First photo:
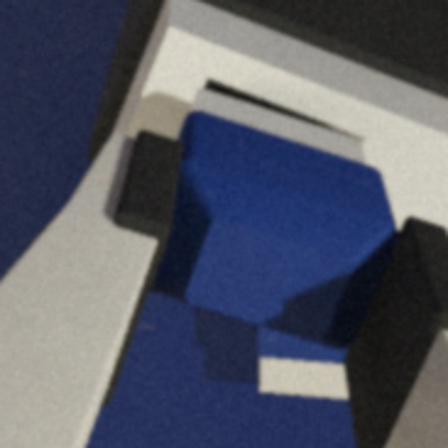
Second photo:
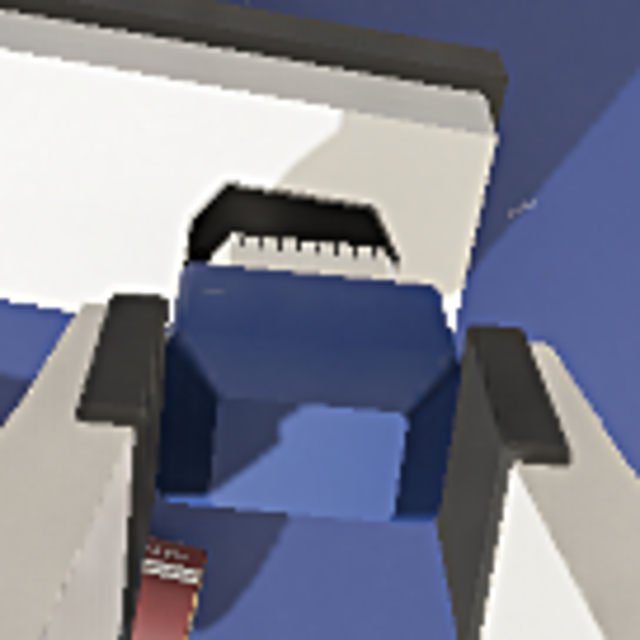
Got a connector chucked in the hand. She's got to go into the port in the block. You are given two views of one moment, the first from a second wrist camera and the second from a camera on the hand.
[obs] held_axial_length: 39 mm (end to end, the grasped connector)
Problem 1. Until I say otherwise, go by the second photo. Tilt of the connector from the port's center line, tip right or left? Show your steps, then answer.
Tip at (301, 296)
30 mm back along its center line: (305, 413)
If it were straight, that would be at (285, 410)
The difference has a component of 20.1 px right
At about 11.05 px/mm, that's 20.1 / 11.05 = 1.8 mm
Its back end leans asin(1.8 / 30) = 3° that way, so its tip points left
=> left
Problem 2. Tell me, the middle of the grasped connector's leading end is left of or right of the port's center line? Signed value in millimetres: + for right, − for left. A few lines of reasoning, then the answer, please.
Tip at (301, 296), port at (290, 251)
Gap along the axis ≈ 8.4 mm
Pushed straight in, it lands at (305, 271)
Its miss has a component of 17.9 px right
Scale that way ≈ 8.78 px/mm
Offset = 17.9 / 8.78 = 2.0 mm
=> 2.0
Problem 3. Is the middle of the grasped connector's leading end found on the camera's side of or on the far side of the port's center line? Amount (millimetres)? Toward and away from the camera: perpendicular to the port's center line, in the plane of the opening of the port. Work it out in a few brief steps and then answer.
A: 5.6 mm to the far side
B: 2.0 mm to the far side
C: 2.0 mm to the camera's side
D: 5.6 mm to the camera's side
The second photo: tip at (301, 296), port at (290, 251)
The first photo: tip at (264, 155), port at (267, 150)
Let g be the gap along the axis, d the offset away from the second photo's camera, and s the offset to the right in the second photo
s ≈ 2.0 mm
In the second photo it looks 4.5 mm out along the axis: 0.32 g + 0.95 d - 0.02 s = 4.5
In the first photo it looks 0.5 mm out along the axis: 0.37 g - 0.78 d - 0.5 s = 0.5
Solving: g = 8.3 mm, d = 2.0 mm
=> B
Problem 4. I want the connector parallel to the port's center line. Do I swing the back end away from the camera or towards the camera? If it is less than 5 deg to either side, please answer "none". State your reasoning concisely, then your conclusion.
If it were straight, the connector would be seen about 20° from end-on
It's seen about 21° from end-on
Its back end leans 21 - 20 = 1° away from the camera, so its tip points towards the camera
=> none
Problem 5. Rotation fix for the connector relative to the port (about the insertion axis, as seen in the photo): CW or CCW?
CW
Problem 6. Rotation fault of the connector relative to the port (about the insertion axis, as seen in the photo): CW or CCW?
CCW
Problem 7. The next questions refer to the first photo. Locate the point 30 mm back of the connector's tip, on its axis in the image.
(267, 245)
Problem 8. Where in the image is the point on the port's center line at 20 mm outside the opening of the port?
(278, 206)
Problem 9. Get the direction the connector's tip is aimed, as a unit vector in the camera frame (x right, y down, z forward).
[0.03, -0.39, 0.92]
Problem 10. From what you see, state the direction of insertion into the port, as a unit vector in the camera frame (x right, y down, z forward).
[-0.02, -0.41, 0.91]
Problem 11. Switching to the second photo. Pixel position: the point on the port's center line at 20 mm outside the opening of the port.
(279, 314)
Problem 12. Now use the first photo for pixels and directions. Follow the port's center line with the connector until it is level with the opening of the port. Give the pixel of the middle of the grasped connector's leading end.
(260, 133)
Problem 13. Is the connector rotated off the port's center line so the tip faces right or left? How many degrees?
right, 3 deg
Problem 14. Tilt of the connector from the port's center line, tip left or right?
right
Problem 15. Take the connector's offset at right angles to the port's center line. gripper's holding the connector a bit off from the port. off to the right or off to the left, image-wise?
to the left
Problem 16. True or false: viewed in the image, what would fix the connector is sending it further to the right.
True
